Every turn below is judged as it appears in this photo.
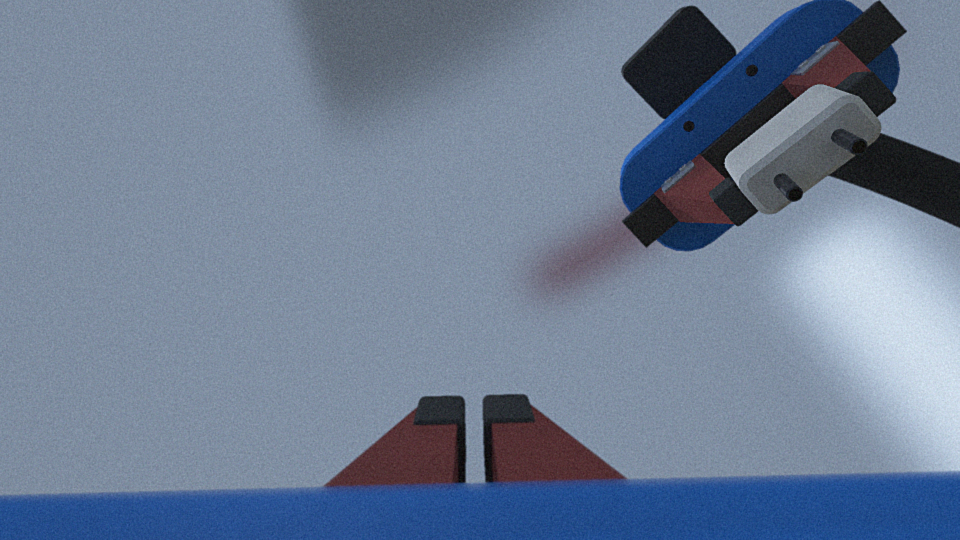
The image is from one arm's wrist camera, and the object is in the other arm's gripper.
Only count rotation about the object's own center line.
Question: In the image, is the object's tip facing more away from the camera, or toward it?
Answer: toward
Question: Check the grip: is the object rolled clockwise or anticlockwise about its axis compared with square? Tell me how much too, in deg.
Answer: clockwise, 1 degree
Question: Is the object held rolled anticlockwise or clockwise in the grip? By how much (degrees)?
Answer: clockwise, 1 degree
